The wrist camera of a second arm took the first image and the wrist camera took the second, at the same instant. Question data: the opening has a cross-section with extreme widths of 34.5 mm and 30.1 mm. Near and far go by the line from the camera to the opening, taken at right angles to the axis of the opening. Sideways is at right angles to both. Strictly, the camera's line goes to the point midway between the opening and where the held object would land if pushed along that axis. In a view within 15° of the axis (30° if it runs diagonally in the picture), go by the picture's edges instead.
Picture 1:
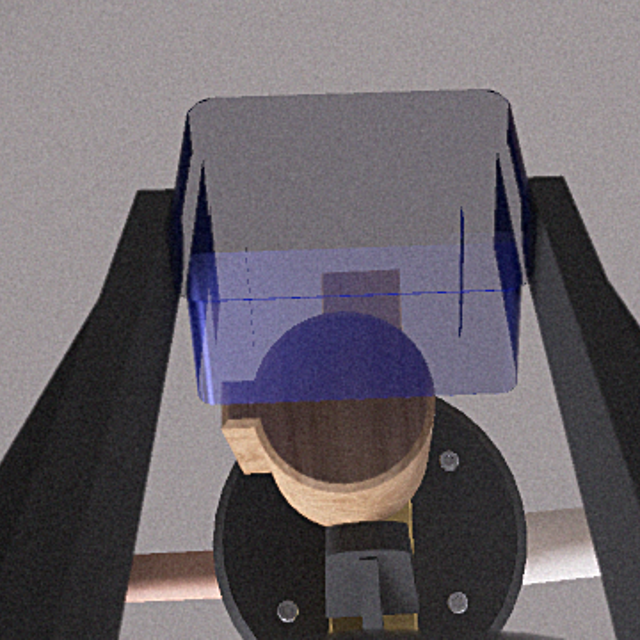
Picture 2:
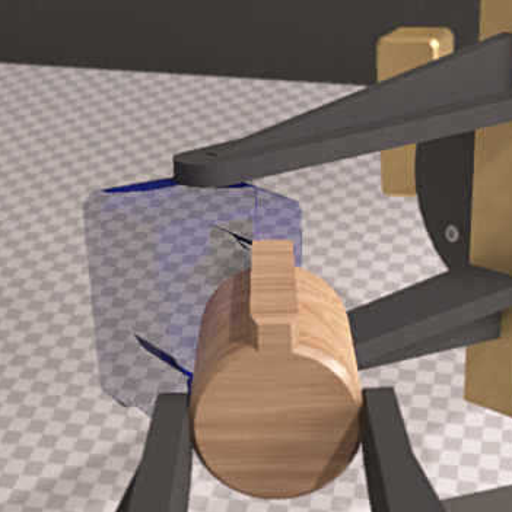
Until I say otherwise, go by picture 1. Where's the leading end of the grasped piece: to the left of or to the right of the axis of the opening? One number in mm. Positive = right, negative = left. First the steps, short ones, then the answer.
Leading end at [343, 398], opening at [356, 319]
Gap along the axis ≈ 16.5 mm
Pushed straight in, it lands at [339, 311]
Its miss has a component of 16.2 px left
Scale that way ≈ 7.05 px/mm
Offset = 16.2 / 7.05 = 2.3 mm
=> -2.3

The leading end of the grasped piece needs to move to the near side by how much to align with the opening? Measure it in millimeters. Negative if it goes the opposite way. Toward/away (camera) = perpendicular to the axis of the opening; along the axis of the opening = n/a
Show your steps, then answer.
Picture 1: leading end at [343, 398], opening at [356, 319]
Picture 2: leading end at [274, 332], opening at [235, 316]
Let g be the gap along the axis, d the offset away from picture 1's camera, and s the offset to the right in picture 1
s ≈ -2.3 mm
In picture 1 it looks 11.6 mm out along the axis: 0.77 g - 0.63 d = 11.6
In picture 2 it looks -0.8 mm across the axis (down is positive): 0.58 d + 0.81 s = -0.8
Solving: g = 16.6 mm, d = 1.8 mm
=> 1.8

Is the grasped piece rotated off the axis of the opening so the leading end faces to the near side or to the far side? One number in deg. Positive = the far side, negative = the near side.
-34

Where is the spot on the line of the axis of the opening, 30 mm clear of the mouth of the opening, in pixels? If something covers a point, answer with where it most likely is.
[361, 471]

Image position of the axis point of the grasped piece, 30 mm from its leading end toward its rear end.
[348, 439]

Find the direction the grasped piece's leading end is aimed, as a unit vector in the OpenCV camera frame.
[0.01, -0.39, -0.92]

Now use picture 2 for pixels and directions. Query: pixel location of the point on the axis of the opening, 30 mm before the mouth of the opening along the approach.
[326, 364]

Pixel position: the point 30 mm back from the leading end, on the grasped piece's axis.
[276, 403]

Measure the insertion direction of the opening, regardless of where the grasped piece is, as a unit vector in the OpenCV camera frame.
[-0.61, -0.31, 0.72]

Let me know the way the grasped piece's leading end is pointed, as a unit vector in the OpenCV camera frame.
[-0.07, -0.41, 0.91]

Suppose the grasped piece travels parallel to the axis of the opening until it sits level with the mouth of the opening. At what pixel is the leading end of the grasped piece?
[226, 307]

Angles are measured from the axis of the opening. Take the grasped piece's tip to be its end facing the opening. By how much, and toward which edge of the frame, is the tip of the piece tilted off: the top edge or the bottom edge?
20° toward the top edge

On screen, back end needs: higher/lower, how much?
Higher, 20°
